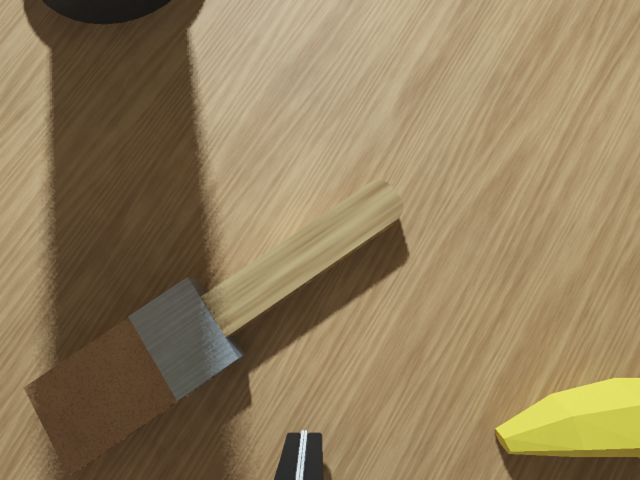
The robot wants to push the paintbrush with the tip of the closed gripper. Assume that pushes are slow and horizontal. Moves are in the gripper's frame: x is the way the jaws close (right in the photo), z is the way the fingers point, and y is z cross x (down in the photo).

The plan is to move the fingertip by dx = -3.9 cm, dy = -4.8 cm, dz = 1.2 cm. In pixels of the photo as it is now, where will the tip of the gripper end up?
(203, 313)

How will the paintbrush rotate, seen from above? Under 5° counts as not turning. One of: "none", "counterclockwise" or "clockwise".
none
